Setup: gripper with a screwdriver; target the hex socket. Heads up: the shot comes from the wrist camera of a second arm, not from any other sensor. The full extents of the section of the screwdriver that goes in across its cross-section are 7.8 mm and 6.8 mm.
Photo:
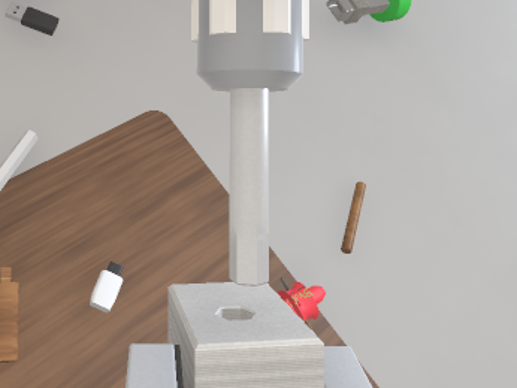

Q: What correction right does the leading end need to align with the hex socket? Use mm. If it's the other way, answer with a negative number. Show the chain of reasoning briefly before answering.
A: Leading end at [248, 282], hex socket at [235, 312]
Gap along the axis ≈ 9.9 mm
Pushed straight in, it lands at [248, 332]
Its miss has a component of 13.6 px right
Scale that way ≈ 4.87 px/mm
Offset = 13.6 / 4.87 = 2.8 mm
Answer: -2.8
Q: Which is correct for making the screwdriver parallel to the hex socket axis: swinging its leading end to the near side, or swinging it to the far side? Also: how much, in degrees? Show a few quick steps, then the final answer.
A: If it were straight, the screwdriver would be seen about 72° from end-on
It's seen about 76° from end-on
Its rear end leans 76 - 72 = 4° to the far side, so its leading end points to the near side
Answer: 4 degrees to the far side
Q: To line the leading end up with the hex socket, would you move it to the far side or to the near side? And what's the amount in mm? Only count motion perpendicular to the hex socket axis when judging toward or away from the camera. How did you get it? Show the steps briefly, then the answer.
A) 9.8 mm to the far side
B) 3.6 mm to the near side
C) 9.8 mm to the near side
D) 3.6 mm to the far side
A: Leading end at [248, 282], hex socket at [235, 312]
Gap along the axis ≈ 9.9 mm
Pushed straight in, it lands at [248, 332]
Its miss has a component of 18.3 px to the near side
Scale that way ≈ 1.86 px/mm
Offset = 18.3 / 1.86 = 9.8 mm
Answer: A
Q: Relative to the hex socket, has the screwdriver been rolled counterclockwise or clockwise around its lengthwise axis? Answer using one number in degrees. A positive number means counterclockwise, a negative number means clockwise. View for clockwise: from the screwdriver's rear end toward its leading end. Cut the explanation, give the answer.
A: -23
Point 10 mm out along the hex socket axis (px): [235, 266]
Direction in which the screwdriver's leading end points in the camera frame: [-0.01, 1.00, -0.07]
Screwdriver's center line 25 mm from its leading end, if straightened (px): [248, 157]
